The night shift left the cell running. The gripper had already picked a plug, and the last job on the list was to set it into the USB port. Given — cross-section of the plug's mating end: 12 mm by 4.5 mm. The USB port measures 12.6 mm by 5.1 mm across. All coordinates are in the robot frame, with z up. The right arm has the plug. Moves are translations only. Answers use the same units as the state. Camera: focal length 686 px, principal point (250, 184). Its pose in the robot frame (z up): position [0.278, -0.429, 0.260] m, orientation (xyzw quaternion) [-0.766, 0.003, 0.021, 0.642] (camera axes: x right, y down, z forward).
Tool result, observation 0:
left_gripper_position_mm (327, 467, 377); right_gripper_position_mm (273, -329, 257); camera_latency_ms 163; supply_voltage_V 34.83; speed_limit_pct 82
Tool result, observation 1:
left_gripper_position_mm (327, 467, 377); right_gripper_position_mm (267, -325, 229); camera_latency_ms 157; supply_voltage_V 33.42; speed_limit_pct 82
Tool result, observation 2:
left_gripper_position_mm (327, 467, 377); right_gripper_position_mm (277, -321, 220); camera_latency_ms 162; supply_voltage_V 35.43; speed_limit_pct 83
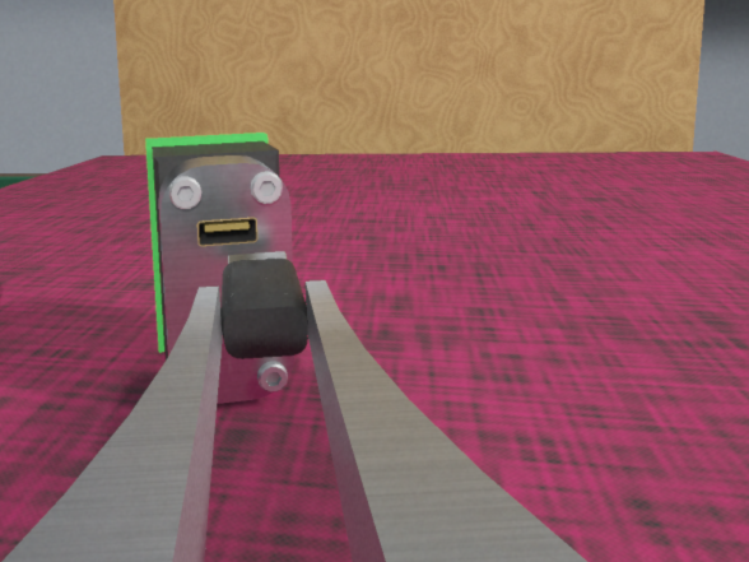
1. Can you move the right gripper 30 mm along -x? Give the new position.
(247, -321, 220)
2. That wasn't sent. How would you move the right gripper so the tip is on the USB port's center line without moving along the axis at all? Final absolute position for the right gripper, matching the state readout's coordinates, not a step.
(272, -322, 225)
